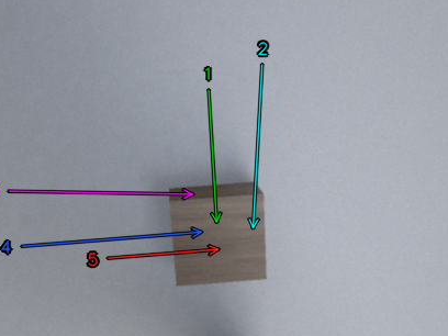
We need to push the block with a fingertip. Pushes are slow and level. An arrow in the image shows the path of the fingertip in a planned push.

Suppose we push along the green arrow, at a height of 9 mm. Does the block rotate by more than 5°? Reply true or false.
false
